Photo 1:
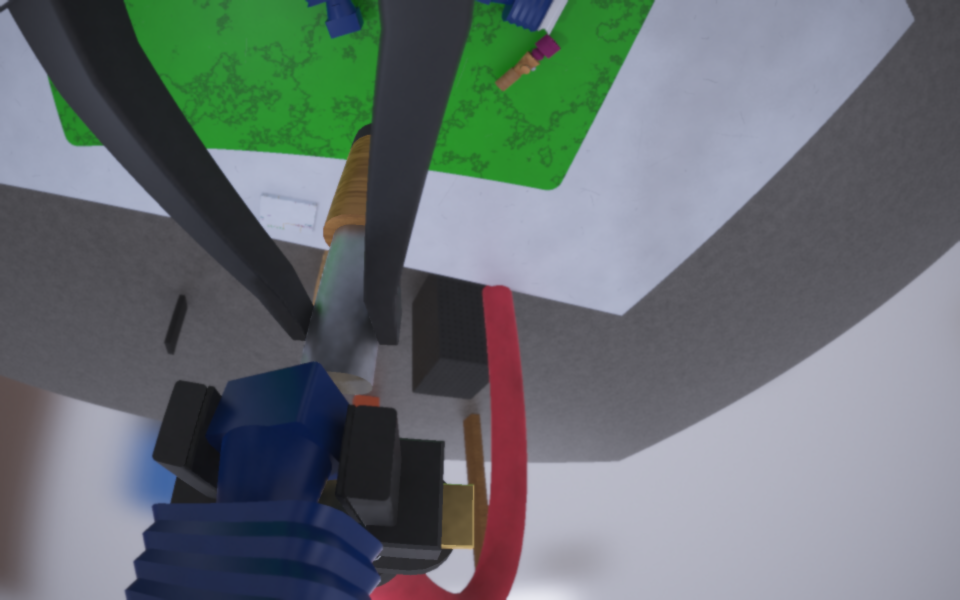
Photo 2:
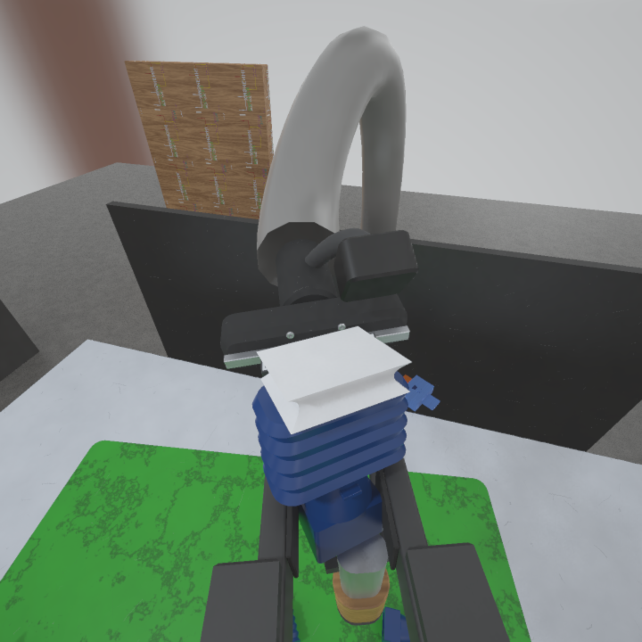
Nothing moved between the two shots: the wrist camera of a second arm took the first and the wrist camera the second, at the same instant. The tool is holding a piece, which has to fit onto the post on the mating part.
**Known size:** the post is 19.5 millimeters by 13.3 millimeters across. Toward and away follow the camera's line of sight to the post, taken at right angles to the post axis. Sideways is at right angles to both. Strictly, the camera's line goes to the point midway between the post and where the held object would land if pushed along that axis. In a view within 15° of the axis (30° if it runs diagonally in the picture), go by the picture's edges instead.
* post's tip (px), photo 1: [334, 383]
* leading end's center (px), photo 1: [292, 400]
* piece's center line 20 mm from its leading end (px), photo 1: [271, 474]
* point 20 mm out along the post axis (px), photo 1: [322, 459]
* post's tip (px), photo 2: [362, 551]
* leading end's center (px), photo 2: [339, 522]
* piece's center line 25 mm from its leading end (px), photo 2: [336, 474]
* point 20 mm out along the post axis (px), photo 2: [363, 534]
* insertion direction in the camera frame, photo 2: [0.08, 0.75, 0.66]
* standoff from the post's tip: 9 mm
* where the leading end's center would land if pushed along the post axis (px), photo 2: [340, 530]
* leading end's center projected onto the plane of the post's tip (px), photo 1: [299, 366]

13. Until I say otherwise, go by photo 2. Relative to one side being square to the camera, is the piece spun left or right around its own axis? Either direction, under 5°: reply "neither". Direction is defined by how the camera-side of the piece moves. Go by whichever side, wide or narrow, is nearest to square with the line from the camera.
right

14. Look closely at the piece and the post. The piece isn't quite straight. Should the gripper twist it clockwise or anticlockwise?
clockwise

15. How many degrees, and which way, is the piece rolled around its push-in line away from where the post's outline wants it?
23° counterclockwise.

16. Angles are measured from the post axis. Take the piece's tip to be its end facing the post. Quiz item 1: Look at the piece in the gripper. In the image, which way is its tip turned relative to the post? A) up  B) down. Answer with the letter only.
B

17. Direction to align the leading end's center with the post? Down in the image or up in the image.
down

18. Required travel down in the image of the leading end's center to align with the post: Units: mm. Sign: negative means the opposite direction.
7

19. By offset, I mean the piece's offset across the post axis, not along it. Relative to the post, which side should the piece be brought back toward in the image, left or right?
Right

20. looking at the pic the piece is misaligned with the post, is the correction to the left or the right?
to the right

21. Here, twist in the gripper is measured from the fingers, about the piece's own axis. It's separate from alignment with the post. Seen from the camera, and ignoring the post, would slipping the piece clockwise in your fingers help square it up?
Yes

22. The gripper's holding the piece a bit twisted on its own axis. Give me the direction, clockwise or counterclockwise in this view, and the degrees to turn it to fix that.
Clockwise, 23°
